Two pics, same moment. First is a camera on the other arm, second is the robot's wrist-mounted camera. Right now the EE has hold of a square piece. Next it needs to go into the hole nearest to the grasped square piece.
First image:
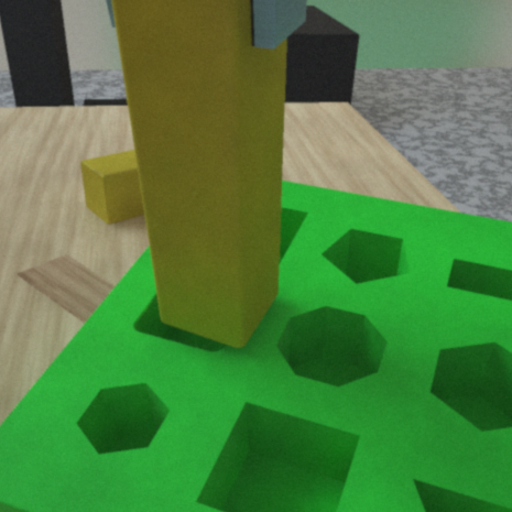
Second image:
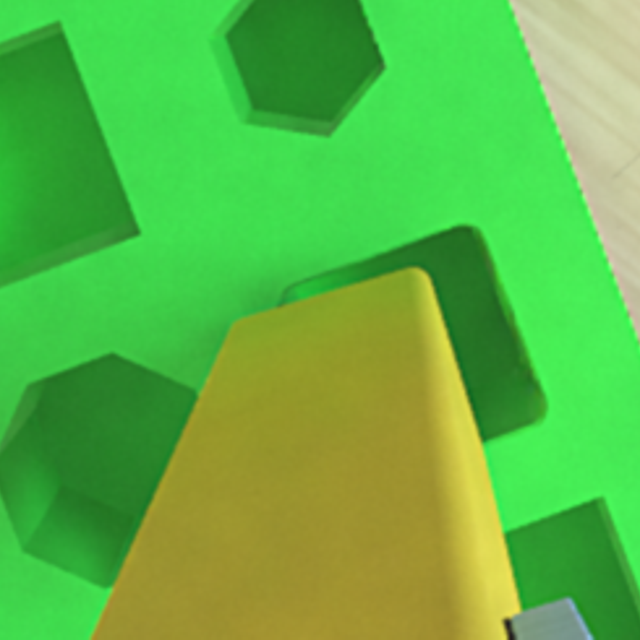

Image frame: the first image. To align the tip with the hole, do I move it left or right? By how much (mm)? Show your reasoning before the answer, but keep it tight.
Tip at (220, 306), hole at (195, 308)
Gap along the axis ≈ 4.0 mm
Pushed straight in, it lands at (221, 313)
Its miss has a component of 25.8 px right
Scale that way ≈ 2.35 px/mm
Offset = 25.8 / 2.35 = 11.0 mm
Answer: left, 11.0 mm

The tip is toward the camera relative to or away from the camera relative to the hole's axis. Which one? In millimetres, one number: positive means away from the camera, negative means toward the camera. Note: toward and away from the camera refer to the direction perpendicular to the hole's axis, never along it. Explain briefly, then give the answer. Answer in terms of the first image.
The first image: tip at (220, 306), hole at (195, 308)
The second image: tip at (355, 391), hole at (412, 356)
Let g be the gap along the axis, d the offset away from the first image's camera, and s the offset to the right in the first image
s ≈ 11.0 mm
In the first image it looks -0.5 mm out along the axis: 0.73 g + 0.68 d - 0.02 s = -0.5
In the second image it looks -11.5 mm across the axis (right is positive): 0.62 d - 0.78 s = -11.5
Solving: g = 4.0 mm, d = -4.7 mm
Answer: -4.7

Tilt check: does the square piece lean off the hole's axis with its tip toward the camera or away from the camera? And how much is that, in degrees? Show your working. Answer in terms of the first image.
Tip at (220, 306)
50 mm back along its center line: (215, 206)
If it were straight, that would be at (212, 206)
The difference has a component of 1.2 px toward the camera
At about 1.55 px/mm, that's 1.2 / 1.55 = 0.8 mm
Its tail end leans asin(0.8 / 50) = 1° that way, so its tip points away from the camera
Answer: away, 1°

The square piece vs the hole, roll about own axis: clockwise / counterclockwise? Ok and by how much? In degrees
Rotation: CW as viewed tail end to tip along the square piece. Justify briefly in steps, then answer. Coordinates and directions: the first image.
Across its tip, its midline runs from (183, 294) to (260, 319)
Matched to the hole, that would run from (182, 296) to (261, 317)
So it's rolled about 4° clockwise
Answer: clockwise, 4°

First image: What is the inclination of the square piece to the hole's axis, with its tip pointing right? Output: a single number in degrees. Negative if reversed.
-1
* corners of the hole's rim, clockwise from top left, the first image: (174, 270), (255, 290), (218, 352), (131, 328)
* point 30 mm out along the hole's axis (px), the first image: (187, 253)
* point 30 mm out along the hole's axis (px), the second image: (423, 409)
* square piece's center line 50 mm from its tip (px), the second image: (349, 504)
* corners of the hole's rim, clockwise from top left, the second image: (274, 294), (474, 219), (551, 418), (350, 493)
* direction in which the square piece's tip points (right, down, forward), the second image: [0.04, -0.01, 1.00]
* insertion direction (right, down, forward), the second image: [0.01, 0.00, 1.00]
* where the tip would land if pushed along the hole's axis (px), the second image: (355, 385)

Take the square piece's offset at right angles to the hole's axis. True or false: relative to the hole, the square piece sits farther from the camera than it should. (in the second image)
True

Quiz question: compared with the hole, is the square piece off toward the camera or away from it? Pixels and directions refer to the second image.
Away from it
